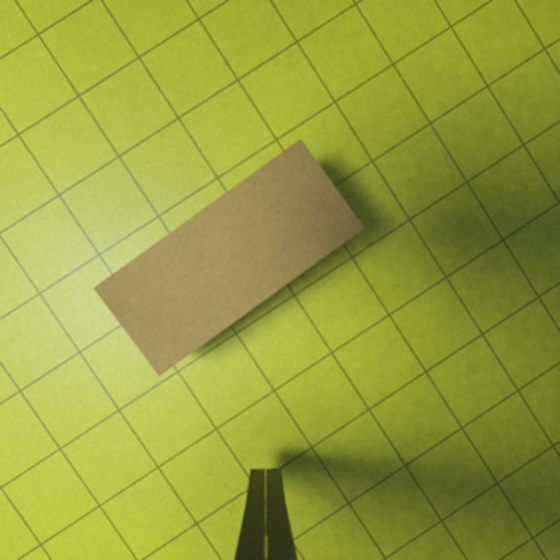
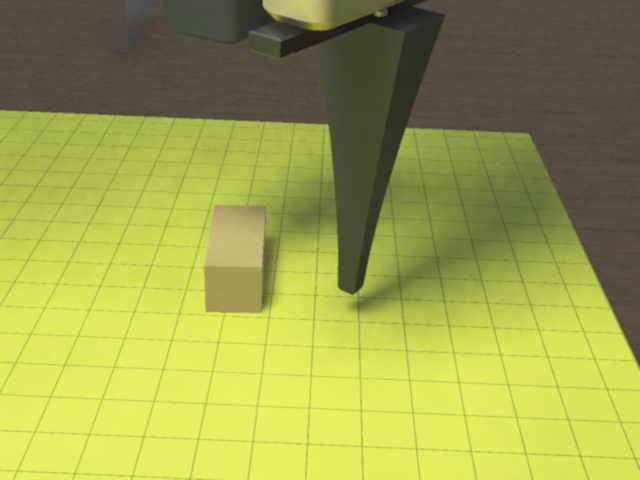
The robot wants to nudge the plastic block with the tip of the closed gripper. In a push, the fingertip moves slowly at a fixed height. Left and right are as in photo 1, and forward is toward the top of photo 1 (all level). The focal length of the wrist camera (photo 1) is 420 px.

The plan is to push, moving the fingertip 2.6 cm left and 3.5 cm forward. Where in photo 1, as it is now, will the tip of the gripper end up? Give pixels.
(156, 335)

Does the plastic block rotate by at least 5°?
Yes.

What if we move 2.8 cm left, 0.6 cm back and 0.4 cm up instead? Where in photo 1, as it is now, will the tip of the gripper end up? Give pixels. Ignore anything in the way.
(141, 520)

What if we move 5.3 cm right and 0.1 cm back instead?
(481, 480)

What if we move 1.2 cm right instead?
(314, 480)
